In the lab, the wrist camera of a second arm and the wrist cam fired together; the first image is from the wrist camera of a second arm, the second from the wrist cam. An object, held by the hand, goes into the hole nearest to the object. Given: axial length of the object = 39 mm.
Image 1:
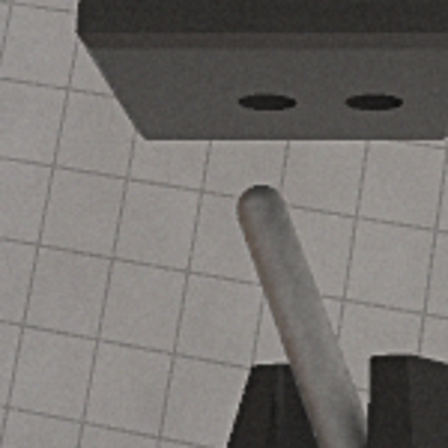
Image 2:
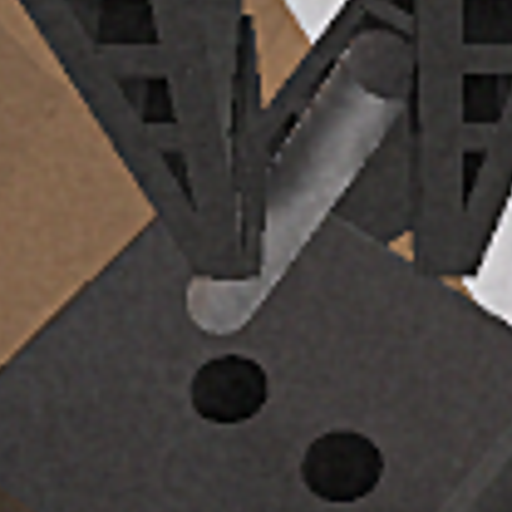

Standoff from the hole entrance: 1.0 cm
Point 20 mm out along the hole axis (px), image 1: (261, 281)
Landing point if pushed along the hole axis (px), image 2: (222, 377)
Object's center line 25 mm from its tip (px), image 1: (332, 404)
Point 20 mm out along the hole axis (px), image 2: (205, 255)

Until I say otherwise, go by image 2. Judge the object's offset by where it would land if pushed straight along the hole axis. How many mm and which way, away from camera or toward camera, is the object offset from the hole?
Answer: 1 mm away from the camera.

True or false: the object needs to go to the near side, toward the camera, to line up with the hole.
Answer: True
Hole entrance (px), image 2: (229, 389)

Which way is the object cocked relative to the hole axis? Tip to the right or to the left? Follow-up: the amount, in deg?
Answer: Left, 21°

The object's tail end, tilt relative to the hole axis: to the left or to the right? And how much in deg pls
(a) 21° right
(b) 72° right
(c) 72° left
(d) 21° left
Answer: a

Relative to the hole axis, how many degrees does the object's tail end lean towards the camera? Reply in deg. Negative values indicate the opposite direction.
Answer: +11
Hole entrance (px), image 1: (267, 102)
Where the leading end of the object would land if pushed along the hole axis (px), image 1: (256, 101)
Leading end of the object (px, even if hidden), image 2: (210, 313)
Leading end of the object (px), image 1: (253, 188)

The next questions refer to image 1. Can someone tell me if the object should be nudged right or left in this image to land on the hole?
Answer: It should be nudged right.

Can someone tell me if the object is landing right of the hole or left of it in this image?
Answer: It's landing left of it.
